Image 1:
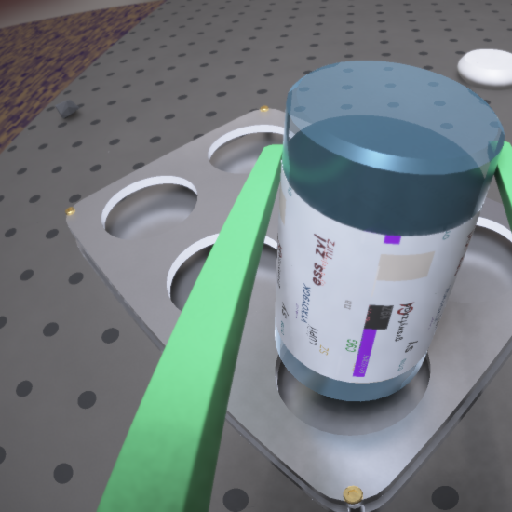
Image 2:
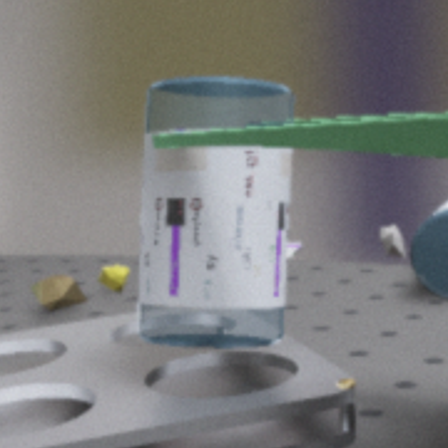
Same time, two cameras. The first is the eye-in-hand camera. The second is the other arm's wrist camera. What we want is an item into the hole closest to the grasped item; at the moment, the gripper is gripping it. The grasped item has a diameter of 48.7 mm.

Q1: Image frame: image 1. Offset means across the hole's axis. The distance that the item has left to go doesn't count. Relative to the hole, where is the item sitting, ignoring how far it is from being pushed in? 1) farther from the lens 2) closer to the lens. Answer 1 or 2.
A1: 1
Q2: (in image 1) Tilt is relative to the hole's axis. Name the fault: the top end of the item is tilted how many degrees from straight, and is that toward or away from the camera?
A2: 2 degrees toward the camera
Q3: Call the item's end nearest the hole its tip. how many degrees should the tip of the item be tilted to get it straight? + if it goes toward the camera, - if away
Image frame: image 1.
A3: +2°
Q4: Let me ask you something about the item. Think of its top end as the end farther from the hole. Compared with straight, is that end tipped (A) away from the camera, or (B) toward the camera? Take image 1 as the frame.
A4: B
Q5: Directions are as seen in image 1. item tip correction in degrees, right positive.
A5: 11
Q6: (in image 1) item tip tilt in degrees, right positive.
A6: -11
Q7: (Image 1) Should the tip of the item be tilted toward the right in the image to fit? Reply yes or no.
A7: yes
